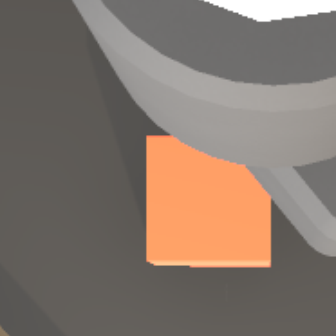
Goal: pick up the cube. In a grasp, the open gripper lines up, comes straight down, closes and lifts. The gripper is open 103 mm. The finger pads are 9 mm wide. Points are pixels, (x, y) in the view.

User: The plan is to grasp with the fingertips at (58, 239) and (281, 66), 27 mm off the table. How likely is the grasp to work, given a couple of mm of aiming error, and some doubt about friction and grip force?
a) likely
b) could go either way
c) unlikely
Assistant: c
